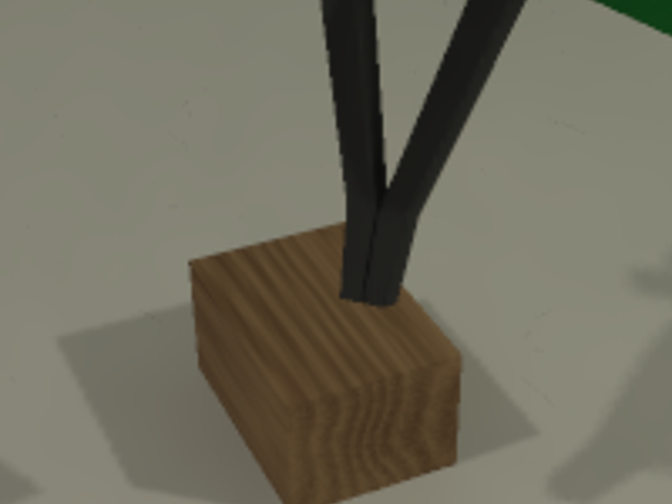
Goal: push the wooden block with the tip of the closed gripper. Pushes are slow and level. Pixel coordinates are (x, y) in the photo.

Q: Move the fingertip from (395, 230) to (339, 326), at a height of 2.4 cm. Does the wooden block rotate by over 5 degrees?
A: Yes.
